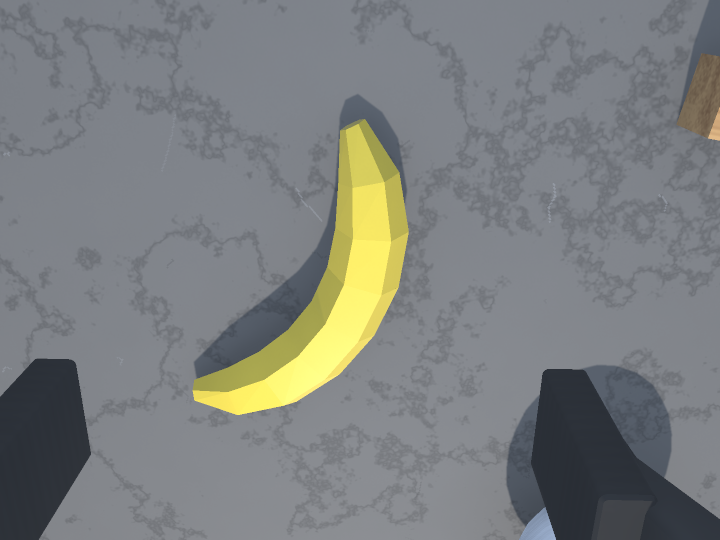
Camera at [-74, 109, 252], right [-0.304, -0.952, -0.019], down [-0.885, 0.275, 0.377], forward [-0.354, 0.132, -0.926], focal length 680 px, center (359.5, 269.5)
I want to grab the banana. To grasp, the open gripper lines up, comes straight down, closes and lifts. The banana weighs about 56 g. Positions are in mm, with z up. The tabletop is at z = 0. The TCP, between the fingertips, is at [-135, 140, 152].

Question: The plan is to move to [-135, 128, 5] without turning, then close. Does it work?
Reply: Yes

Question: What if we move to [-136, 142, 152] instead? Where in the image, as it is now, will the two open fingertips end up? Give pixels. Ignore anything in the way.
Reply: [74, 414] and [523, 424]

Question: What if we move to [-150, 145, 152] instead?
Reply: [96, 479] and [526, 488]

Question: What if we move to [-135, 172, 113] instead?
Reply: [28, 348] and [363, 354]
